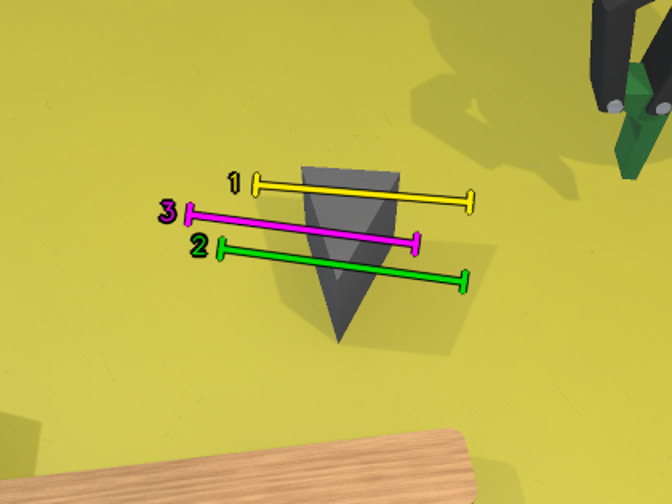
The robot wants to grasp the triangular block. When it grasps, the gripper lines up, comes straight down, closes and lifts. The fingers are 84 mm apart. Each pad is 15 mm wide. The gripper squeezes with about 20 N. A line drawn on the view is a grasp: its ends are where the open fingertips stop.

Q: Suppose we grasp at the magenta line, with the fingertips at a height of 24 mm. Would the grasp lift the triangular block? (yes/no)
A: yes
